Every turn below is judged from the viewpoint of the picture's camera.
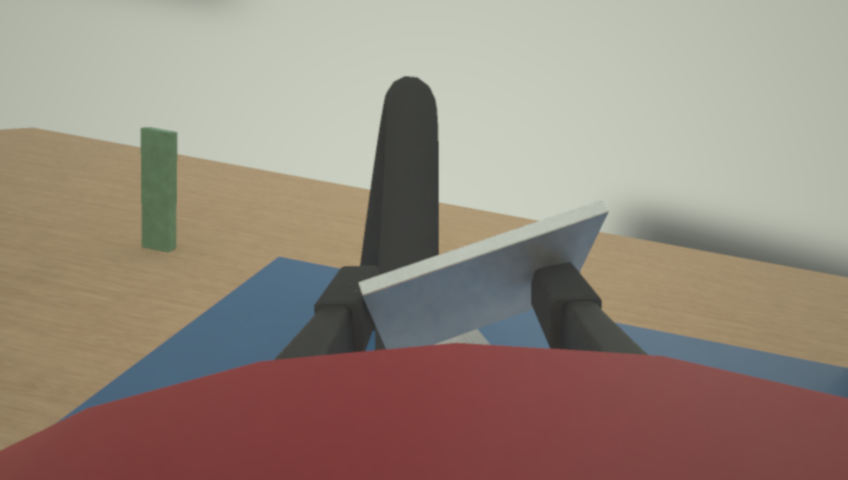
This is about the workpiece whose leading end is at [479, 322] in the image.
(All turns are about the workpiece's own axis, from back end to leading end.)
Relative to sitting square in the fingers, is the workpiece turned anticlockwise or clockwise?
Anticlockwise

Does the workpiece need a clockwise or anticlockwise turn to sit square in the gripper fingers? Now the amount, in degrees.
Clockwise, 20°
